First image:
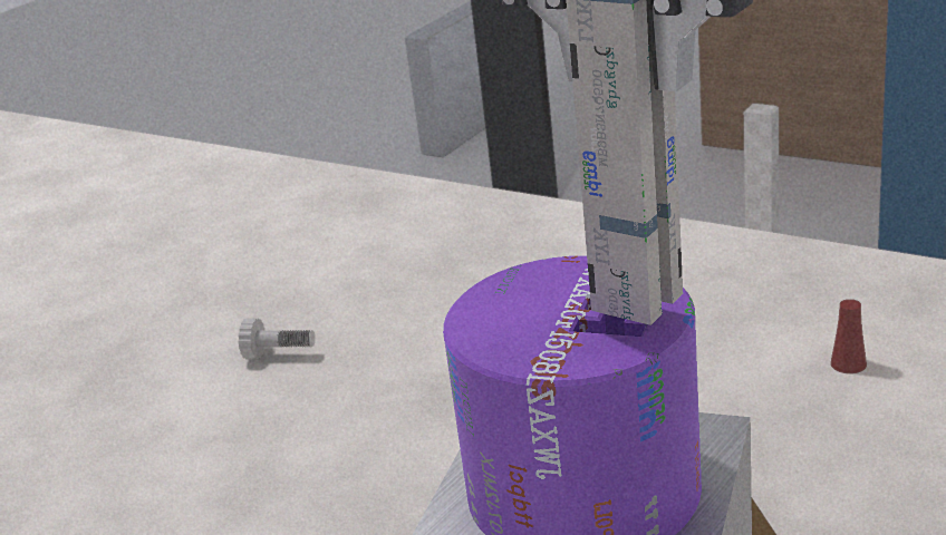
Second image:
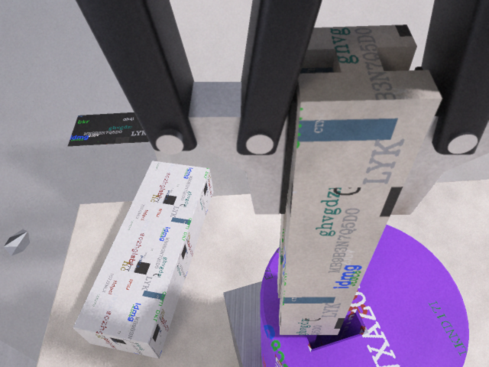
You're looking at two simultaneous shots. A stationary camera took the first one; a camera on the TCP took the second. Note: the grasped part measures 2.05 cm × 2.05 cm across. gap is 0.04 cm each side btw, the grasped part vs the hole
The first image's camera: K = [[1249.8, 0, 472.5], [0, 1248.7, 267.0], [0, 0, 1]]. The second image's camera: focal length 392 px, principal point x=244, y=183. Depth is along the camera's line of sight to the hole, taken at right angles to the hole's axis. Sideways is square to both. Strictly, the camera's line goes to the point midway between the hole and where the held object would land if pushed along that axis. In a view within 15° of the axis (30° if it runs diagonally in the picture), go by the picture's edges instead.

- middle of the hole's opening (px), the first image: x=613, y=314
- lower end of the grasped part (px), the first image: x=637, y=302
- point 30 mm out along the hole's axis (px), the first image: x=607, y=229
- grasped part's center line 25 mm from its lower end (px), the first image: x=632, y=229
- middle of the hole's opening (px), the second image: x=327, y=312
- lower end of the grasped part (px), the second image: x=306, y=306
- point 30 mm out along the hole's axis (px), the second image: x=338, y=278
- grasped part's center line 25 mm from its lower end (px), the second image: x=312, y=277
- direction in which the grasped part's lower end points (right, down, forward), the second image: [0.04, 0.63, 0.78]
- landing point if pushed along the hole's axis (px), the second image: x=304, y=313
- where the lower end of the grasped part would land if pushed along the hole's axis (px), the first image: x=638, y=320

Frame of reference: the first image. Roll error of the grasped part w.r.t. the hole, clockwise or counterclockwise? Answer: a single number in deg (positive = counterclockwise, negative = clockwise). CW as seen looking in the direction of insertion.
-17

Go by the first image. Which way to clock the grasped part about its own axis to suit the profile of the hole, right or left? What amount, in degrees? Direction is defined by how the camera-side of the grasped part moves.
17 deg right

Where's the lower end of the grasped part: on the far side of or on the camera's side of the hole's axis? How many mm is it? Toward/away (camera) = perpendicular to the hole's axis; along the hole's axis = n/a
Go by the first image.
4.3 mm to the camera's side

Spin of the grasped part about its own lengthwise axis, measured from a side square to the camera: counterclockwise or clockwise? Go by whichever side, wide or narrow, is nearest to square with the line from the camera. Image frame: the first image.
clockwise

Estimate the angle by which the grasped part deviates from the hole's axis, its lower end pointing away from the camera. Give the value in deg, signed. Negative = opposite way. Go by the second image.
0

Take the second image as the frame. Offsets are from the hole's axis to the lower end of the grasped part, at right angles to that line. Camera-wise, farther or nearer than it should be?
Nearer

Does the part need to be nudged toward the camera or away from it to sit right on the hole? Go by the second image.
Away from it
